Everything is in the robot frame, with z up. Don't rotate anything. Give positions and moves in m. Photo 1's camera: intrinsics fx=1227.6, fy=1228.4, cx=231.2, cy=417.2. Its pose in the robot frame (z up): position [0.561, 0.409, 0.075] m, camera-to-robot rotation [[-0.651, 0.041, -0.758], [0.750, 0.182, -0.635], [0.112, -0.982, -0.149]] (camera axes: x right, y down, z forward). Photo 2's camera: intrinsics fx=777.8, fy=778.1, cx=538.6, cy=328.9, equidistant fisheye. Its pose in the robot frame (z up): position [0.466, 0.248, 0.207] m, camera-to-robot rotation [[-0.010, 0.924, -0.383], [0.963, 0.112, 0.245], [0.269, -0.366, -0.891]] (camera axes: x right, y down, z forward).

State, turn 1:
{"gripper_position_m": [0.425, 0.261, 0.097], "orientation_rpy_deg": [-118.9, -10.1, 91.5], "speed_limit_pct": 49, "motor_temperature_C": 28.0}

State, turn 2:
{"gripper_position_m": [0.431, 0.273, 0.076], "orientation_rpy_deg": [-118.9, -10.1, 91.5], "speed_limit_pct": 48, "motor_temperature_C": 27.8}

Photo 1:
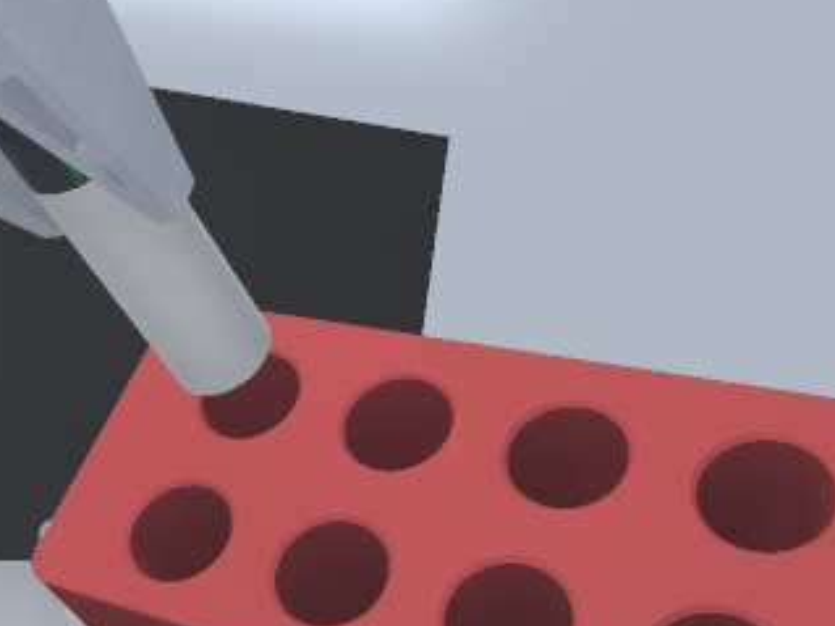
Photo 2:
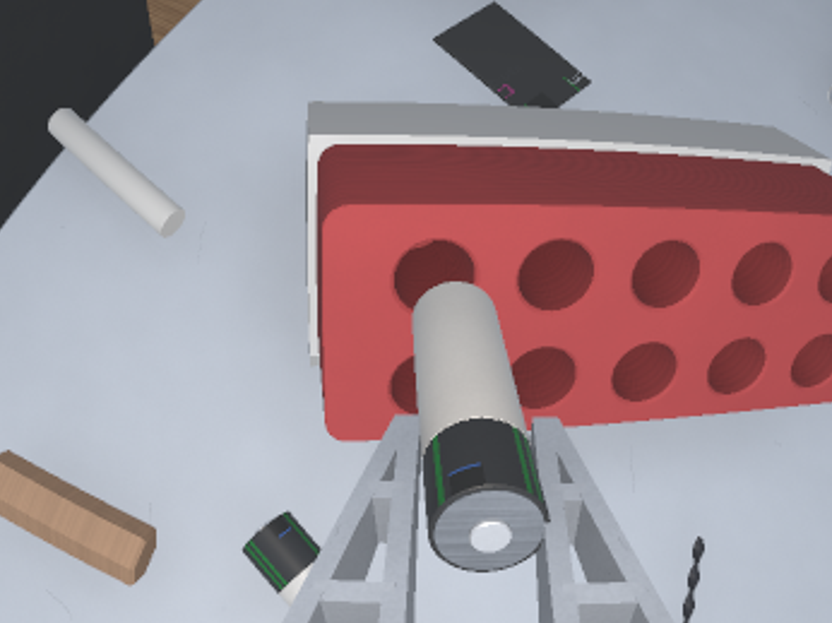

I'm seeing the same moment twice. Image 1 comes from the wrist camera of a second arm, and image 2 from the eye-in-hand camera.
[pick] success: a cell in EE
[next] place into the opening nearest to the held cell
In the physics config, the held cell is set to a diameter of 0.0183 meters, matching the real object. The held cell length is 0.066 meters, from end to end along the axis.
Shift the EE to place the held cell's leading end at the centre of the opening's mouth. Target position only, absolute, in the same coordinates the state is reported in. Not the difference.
[0.419, 0.269, 0.068]
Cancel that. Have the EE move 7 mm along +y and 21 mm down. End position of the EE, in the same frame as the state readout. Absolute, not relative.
[0.431, 0.280, 0.055]
